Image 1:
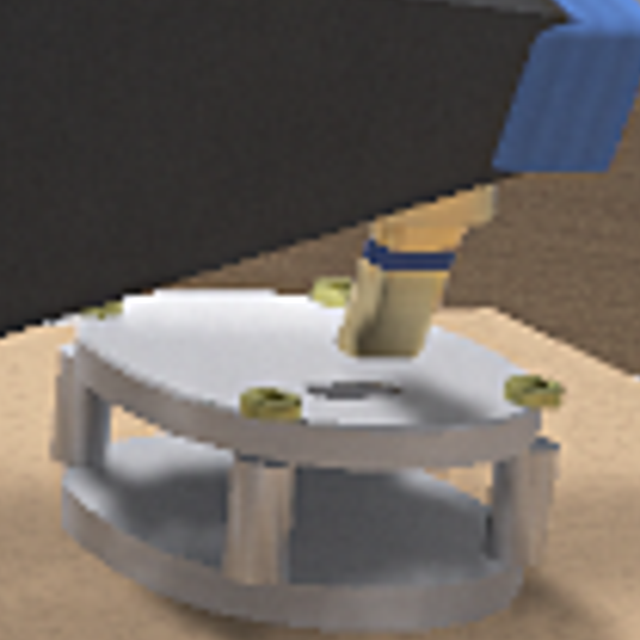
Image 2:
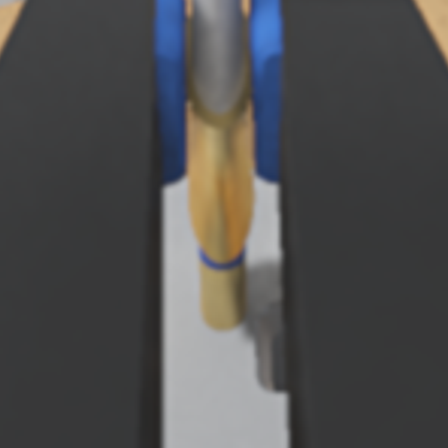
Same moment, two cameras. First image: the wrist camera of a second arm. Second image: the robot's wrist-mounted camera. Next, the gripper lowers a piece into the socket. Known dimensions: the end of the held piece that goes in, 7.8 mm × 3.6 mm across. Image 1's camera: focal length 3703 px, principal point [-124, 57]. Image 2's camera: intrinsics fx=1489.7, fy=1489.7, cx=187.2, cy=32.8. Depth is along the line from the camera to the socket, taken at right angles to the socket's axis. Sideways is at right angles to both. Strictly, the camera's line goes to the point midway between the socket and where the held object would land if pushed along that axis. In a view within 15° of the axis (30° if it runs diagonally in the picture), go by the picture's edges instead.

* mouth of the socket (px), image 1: [353, 390]
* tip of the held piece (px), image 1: [378, 347]
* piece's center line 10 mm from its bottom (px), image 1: [413, 243]
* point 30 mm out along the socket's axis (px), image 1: [393, 20]
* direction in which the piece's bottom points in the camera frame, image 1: [-0.22, 0.87, 0.45]
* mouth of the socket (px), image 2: [281, 346]
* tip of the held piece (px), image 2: [222, 292]
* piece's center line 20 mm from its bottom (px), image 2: [219, 130]
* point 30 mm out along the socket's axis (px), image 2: [146, 113]
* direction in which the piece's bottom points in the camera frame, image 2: [0.03, 0.70, 0.71]
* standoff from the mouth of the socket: 2.2 mm
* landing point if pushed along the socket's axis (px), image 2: [231, 307]
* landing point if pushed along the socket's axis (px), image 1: [375, 374]
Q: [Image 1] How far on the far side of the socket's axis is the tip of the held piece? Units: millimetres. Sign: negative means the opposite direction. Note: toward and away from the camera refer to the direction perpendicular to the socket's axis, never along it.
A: 5.8
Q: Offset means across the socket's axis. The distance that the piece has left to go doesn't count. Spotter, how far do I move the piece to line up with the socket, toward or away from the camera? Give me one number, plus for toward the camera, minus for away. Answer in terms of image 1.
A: +5.8 mm
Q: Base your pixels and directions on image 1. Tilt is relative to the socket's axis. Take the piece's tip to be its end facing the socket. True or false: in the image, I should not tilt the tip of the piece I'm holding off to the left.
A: True
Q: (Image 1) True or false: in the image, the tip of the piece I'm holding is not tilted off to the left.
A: False
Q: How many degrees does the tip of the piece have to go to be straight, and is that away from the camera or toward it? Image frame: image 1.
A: 15°, toward the camera
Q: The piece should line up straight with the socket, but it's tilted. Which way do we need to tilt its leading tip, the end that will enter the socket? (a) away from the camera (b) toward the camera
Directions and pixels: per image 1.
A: b
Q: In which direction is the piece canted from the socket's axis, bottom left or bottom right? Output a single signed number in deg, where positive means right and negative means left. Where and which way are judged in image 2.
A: -17
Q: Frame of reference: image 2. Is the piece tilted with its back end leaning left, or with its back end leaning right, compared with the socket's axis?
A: right
